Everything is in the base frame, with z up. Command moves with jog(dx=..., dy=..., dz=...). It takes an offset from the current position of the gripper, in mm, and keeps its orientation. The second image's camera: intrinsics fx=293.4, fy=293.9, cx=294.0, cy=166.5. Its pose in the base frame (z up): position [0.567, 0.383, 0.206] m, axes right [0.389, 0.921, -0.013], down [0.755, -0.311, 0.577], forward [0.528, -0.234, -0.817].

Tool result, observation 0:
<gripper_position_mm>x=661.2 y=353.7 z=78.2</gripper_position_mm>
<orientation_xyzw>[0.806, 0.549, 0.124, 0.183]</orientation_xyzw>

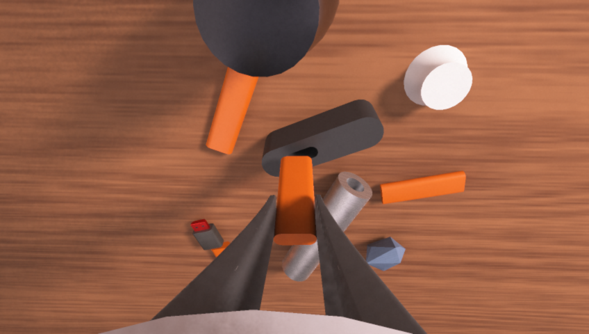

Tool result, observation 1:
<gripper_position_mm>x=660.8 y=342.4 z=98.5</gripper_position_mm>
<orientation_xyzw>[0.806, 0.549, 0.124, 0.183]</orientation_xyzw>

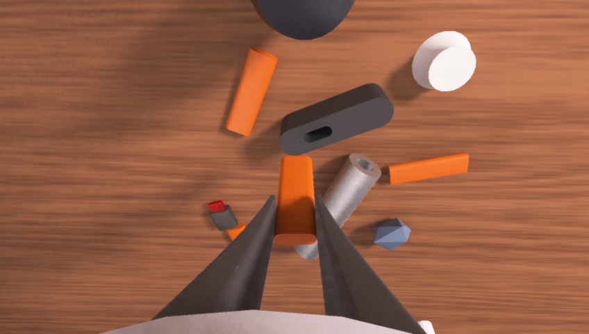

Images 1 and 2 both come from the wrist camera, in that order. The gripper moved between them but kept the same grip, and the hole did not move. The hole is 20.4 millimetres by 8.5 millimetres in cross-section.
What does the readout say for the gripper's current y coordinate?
342.4 mm
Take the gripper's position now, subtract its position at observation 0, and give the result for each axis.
x=-0.4 y=-11.3 z=20.3
